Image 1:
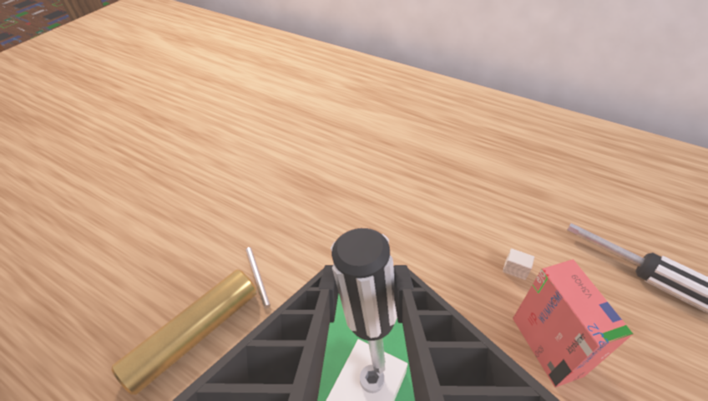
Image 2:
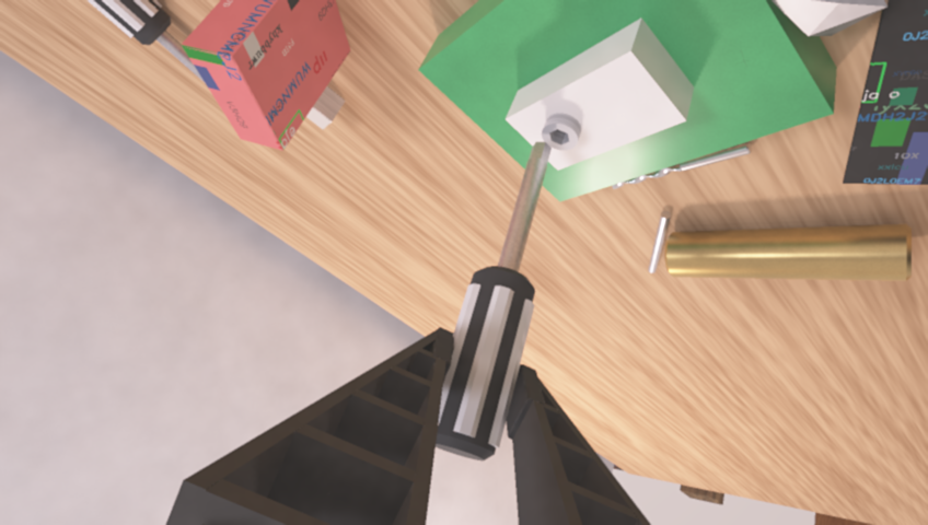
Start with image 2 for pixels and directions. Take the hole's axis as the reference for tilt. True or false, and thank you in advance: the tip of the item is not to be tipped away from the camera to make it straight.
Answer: False
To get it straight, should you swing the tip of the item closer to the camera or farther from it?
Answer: farther
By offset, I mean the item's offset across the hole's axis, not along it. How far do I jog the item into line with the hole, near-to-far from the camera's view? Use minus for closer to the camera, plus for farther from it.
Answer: -4.0 mm
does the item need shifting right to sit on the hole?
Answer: yes
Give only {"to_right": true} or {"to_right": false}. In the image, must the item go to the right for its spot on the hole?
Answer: {"to_right": true}
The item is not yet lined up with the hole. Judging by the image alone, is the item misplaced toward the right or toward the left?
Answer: Toward the left
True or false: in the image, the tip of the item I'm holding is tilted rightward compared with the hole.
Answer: False
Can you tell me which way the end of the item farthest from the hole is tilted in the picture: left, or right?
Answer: Right
